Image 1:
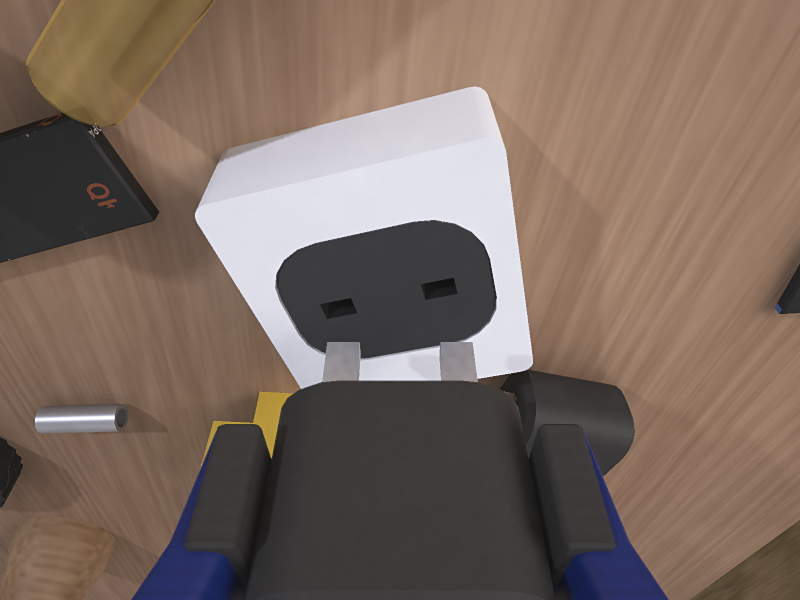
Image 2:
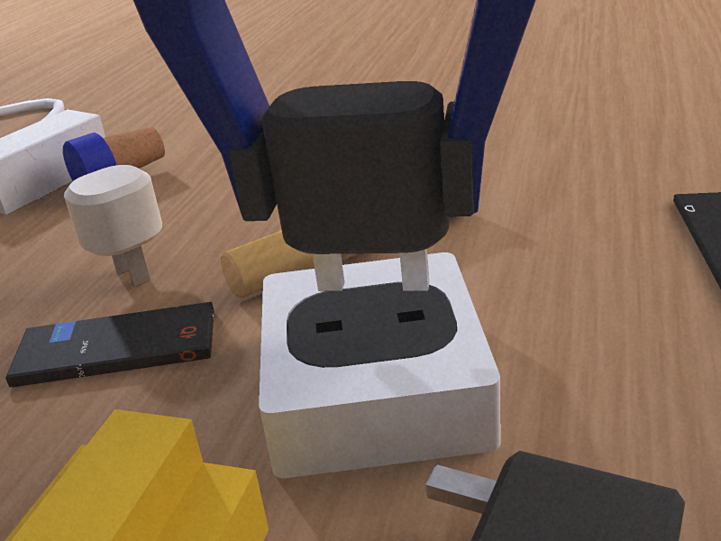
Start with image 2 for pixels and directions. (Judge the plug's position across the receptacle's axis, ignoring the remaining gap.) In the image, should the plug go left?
Yes
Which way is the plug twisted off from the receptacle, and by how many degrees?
Clockwise, 14°
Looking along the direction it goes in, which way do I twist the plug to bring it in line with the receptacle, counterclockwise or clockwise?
Twist it 14° counterclockwise.
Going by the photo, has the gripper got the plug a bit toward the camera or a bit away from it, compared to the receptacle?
A bit toward the camera, 2 mm.
